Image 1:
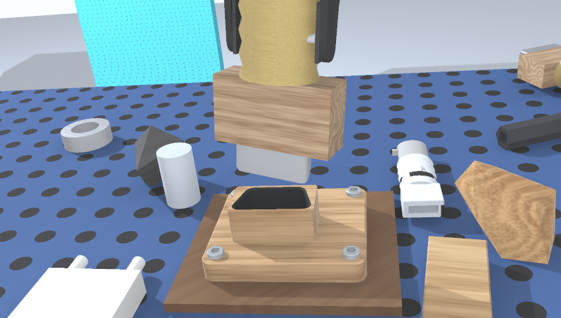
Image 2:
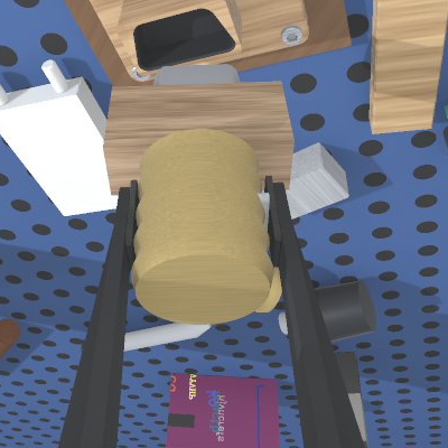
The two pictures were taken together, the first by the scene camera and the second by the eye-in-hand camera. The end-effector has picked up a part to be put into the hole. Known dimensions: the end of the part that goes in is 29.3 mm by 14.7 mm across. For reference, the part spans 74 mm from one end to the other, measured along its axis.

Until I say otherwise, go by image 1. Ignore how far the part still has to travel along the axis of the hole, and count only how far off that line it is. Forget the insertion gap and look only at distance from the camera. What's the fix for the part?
Move it away from the camera.

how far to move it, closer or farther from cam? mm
farther, 7 mm

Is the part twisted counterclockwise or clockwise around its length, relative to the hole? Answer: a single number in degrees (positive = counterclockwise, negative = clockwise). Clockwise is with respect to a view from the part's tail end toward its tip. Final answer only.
-17

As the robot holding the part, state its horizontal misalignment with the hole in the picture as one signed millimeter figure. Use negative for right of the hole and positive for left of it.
-3 mm

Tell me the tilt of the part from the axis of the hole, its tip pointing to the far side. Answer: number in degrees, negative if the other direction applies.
-4

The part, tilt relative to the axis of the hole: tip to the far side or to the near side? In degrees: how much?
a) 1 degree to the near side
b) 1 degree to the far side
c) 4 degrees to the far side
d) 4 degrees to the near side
d
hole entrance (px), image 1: [273, 197]
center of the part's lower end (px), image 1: [277, 170]
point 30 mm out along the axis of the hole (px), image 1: [264, 130]
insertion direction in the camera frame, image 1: [0.10, 0.89, 0.45]
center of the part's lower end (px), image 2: [196, 85]
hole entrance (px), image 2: [179, 39]
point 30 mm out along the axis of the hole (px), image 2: [171, 106]
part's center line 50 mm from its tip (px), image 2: [200, 207]
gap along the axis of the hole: 16 mm
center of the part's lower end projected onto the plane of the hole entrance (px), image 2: [199, 52]
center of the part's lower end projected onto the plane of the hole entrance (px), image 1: [281, 205]

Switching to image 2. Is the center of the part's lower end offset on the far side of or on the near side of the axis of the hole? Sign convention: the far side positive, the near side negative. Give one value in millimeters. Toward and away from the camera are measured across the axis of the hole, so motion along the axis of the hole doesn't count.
4

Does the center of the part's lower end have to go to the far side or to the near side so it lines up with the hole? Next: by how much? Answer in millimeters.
near side, 4 mm
